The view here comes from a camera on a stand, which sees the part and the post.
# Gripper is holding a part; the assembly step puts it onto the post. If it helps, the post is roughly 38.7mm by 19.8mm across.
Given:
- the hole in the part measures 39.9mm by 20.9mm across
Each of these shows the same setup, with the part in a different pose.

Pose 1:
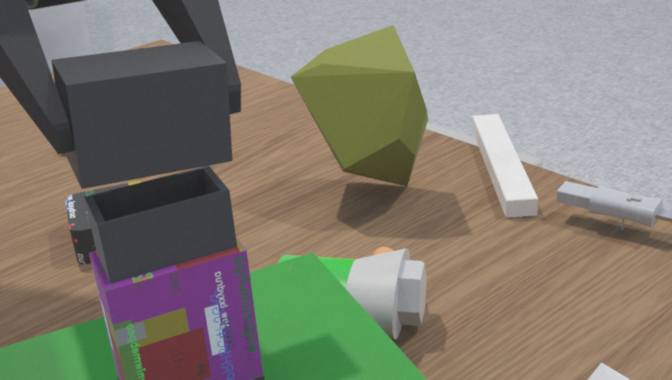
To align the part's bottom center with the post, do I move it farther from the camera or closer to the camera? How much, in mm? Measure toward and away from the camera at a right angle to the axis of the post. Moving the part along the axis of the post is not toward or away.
2.7 mm closer

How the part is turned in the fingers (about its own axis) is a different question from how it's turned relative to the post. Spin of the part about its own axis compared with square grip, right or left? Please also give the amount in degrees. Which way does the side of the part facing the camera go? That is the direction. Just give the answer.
0°

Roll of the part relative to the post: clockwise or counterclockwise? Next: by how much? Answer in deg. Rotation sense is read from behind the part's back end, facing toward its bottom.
0°

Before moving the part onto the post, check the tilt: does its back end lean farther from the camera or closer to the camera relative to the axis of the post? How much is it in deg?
1° farther

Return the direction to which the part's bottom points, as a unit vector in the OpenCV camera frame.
[0.00, 0.90, 0.44]

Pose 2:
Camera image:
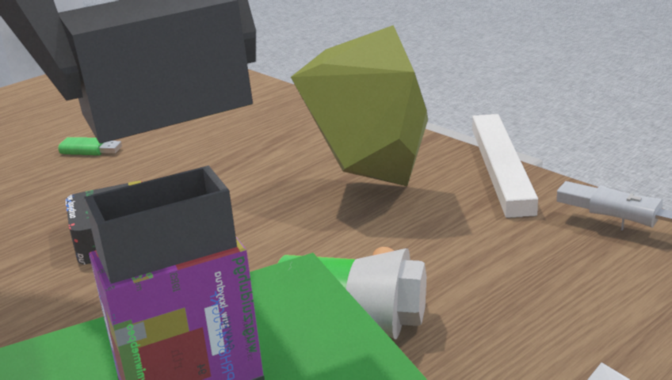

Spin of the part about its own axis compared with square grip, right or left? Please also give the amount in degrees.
1° right

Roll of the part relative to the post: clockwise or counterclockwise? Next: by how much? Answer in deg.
0°

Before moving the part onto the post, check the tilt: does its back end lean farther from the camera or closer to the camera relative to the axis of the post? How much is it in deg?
0°

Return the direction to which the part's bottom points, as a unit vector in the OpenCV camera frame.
[0.09, 0.88, 0.47]

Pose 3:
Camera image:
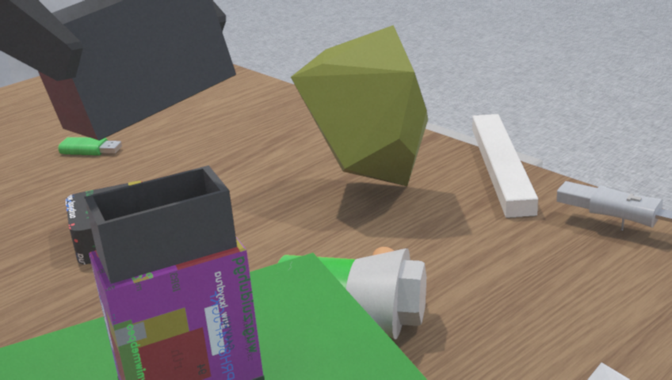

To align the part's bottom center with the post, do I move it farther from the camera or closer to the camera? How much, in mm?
5.5 mm farther

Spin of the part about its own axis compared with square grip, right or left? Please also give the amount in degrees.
19° left

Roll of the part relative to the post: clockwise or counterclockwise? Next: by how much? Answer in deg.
14° counterclockwise

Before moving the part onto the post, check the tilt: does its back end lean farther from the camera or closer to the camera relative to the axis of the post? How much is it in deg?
5° farther

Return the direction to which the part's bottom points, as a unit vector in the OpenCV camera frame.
[0.26, 0.87, 0.41]

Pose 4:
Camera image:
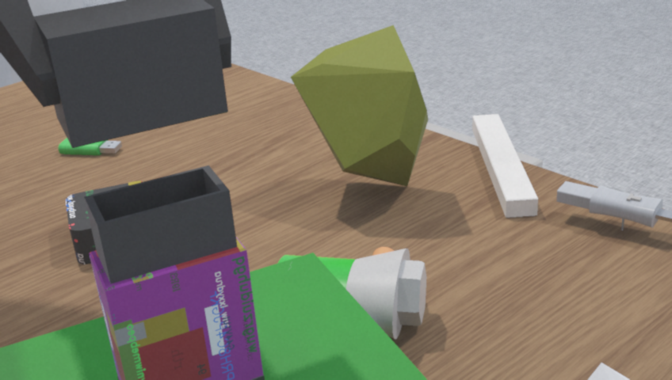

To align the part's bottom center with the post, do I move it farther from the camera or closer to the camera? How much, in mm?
0.0 mm

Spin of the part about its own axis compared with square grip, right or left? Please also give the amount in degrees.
0°

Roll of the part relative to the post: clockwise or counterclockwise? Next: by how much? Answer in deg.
0°

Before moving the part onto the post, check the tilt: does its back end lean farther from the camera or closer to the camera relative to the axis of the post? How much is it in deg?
0°

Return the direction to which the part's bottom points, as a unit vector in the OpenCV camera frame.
[0.07, 0.88, 0.46]

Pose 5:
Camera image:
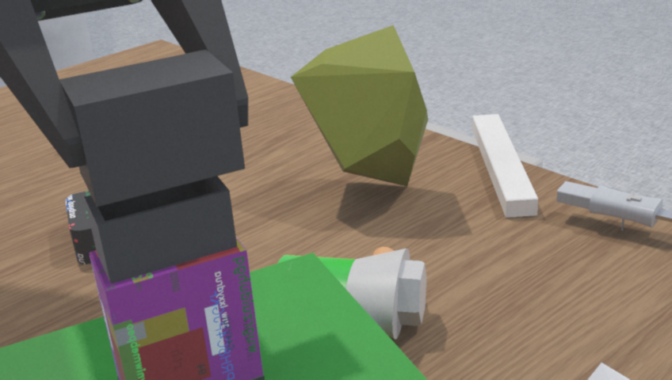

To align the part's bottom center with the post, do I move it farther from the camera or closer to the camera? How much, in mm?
0.7 mm closer

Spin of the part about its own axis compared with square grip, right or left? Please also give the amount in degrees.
0°

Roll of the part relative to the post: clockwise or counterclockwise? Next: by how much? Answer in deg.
0°

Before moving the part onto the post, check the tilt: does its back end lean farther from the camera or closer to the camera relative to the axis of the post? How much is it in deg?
0°

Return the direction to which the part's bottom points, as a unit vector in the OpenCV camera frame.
[0.07, 0.88, 0.46]
